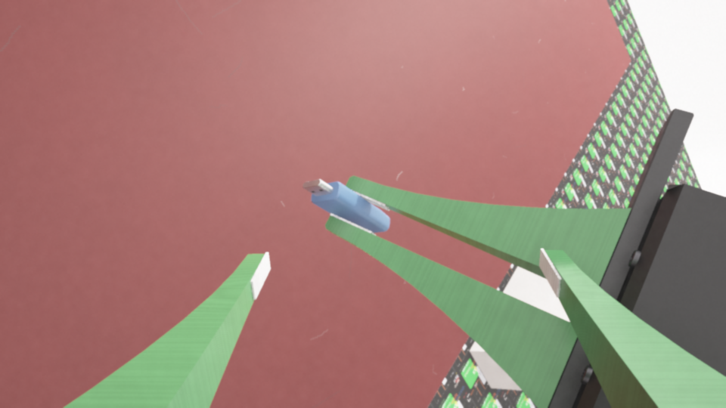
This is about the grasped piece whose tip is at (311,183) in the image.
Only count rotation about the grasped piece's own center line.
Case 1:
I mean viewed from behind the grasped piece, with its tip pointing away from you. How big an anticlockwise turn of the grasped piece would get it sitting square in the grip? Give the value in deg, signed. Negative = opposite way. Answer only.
23
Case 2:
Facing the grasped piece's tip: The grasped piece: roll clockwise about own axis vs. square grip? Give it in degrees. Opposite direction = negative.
-23
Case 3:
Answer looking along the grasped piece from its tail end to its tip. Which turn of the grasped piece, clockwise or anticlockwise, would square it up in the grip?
Anticlockwise
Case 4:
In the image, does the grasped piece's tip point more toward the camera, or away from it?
Toward
